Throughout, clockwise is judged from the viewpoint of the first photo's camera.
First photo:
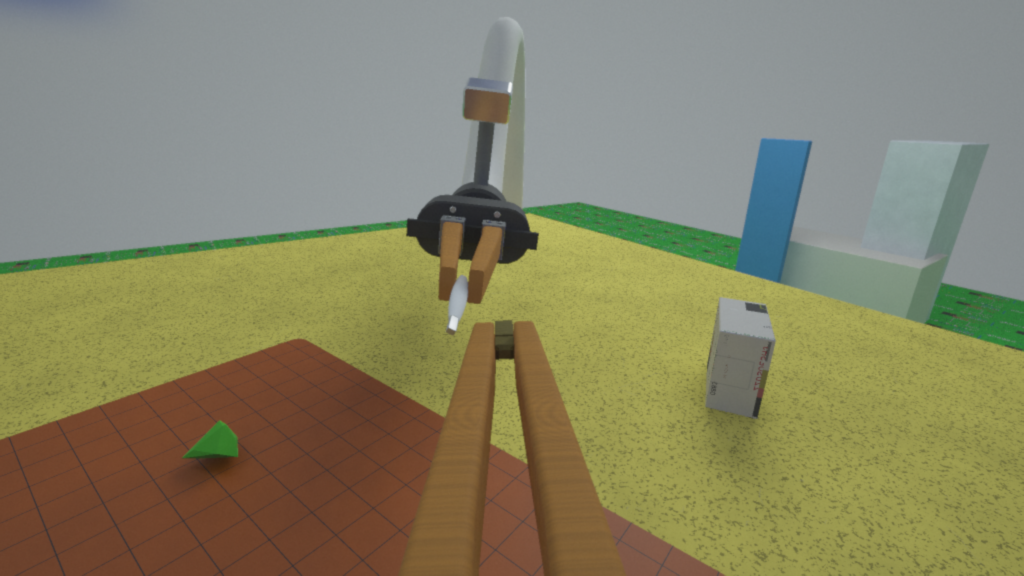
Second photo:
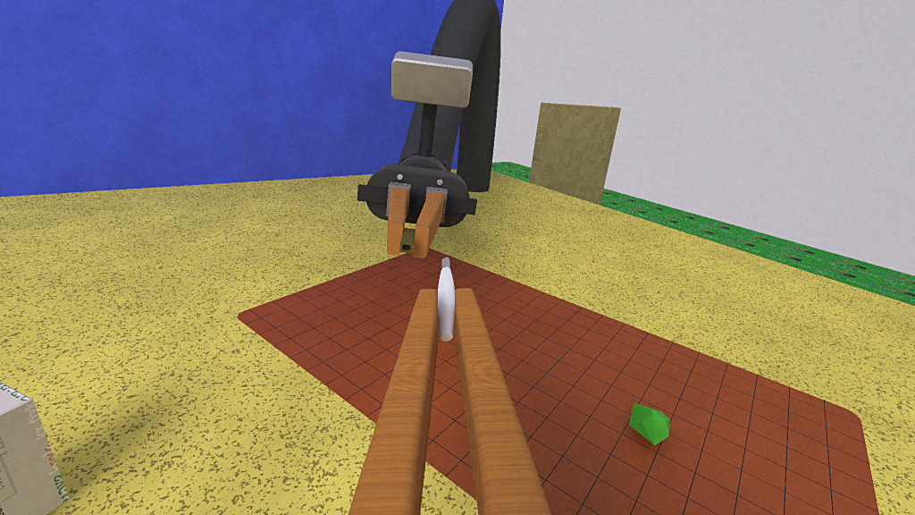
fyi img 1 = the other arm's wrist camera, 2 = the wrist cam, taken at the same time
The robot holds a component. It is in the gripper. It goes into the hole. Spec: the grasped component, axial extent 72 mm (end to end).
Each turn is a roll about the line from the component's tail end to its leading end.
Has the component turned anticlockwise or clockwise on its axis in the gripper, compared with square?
Clockwise
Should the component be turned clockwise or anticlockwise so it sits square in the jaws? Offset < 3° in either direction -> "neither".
Anticlockwise
